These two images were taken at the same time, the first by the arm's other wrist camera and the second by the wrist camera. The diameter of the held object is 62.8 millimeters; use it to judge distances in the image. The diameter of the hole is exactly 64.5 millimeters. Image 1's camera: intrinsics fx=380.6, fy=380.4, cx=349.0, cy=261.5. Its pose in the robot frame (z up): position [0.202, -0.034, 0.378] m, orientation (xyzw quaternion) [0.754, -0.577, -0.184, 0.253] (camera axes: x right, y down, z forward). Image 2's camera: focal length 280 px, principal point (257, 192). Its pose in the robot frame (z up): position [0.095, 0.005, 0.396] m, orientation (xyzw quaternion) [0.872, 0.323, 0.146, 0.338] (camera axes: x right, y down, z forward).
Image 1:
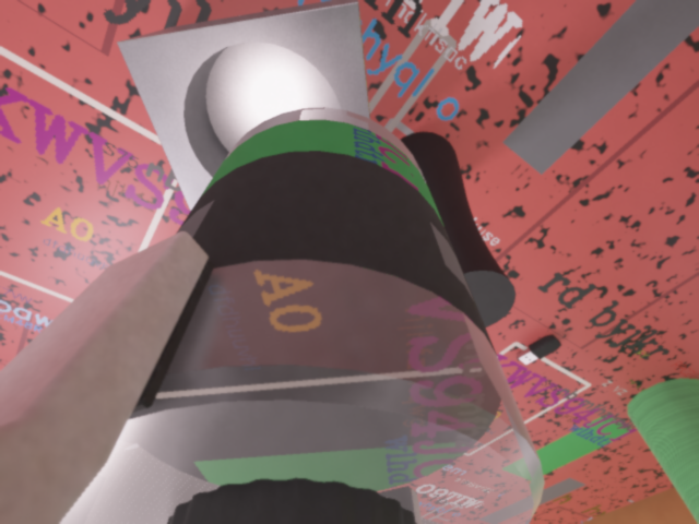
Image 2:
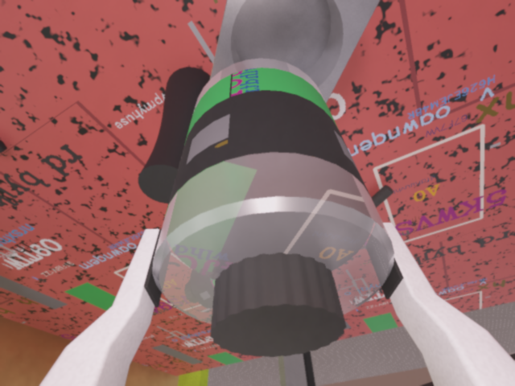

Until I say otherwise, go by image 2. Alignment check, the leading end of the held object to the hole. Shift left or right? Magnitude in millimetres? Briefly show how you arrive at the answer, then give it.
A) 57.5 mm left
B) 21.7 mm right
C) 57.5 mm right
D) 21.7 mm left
Leading end at (260, 125), hole at (286, 47)
Gap along the axis ≈ 54.0 mm
Pushed straight in, it lands at (256, 81)
Its miss has a component of 36.7 px left
Scale that way ≈ 1.69 px/mm
Offset = 36.7 / 1.69 = 21.7 mm
Final answer: B

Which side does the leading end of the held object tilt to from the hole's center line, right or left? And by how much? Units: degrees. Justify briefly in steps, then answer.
Leading end at (260, 125)
50 mm back along its center line: (266, 197)
If it were straight, that would be at (266, 197)
The difference has a component of 0.0 px right
At about 2.82 px/mm, that's 0.0 / 2.82 = 0.0 mm
Its back end leans asin(0.0 / 50) = 0° that way
Final answer: 0 degrees

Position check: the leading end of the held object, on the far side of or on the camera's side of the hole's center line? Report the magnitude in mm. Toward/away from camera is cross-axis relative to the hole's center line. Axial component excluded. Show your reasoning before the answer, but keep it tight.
Image 2: leading end at (260, 125), hole at (286, 47)
Image 1: leading end at (323, 212), hole at (265, 132)
Let g be the gap along the axis, d the offset away from image 2's camera, and s the offset to the right in image 2
s ≈ -21.8 mm
In image 2 it looks 25.9 mm out along the axis: 0.3 g + 0.94 d + 0.19 s = 25.9
In image 1 it looks 12.0 mm out along the axis: 0.35 g - 0.89 d - 0.28 s = 12.0
Solving: g = 54.2 mm, d = 14.7 mm
Final answer: far side, 14.7 mm
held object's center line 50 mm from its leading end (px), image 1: (312, 335)
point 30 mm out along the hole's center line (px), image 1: (251, 160)
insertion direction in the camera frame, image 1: [-0.01, -0.60, 0.80]
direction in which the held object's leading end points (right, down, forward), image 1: [-0.01, -0.60, 0.80]
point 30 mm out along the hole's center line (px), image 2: (293, 65)
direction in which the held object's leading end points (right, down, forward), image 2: [-0.04, -0.68, 0.73]
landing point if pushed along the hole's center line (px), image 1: (328, 149)

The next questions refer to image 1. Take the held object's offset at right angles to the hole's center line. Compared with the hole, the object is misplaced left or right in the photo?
Right

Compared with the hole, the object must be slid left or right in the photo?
Left
